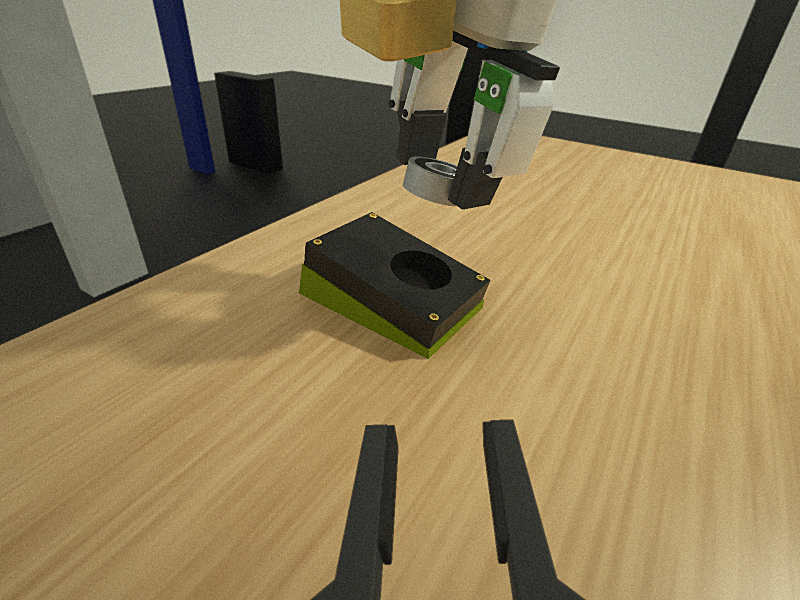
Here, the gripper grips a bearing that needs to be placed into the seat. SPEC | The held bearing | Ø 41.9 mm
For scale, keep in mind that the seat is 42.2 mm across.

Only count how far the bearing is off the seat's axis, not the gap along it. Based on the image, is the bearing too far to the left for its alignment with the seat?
Yes
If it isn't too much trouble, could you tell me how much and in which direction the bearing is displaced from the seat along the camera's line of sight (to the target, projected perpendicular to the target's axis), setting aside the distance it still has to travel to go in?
7.0 mm away from the camera
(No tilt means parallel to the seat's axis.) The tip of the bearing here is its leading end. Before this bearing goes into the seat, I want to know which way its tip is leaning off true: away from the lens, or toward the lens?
Toward the lens
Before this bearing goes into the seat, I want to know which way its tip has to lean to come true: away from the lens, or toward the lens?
Away from the lens
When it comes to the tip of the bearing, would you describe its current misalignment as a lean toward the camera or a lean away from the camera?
Toward
